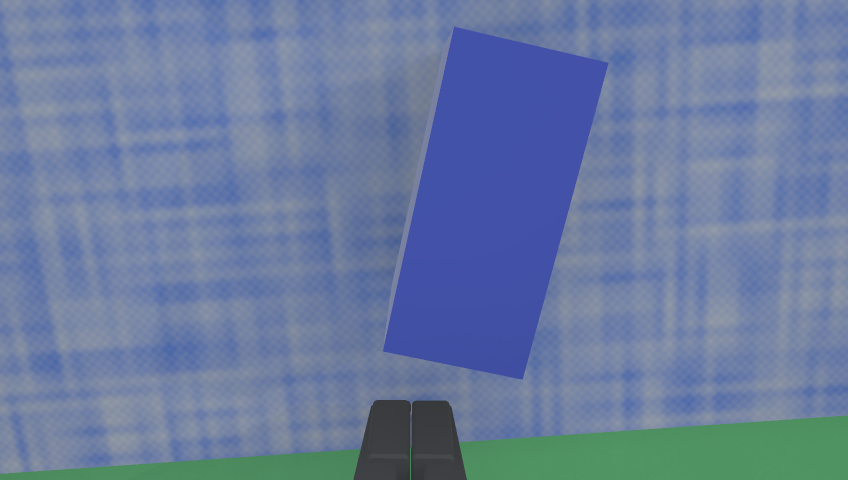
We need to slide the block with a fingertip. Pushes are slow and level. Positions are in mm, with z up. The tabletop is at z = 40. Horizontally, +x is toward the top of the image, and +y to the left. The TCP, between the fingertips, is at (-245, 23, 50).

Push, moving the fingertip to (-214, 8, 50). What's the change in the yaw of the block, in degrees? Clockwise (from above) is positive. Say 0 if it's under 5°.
-14

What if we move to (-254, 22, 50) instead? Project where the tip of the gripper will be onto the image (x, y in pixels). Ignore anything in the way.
(413, 479)

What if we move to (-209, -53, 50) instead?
(813, 261)
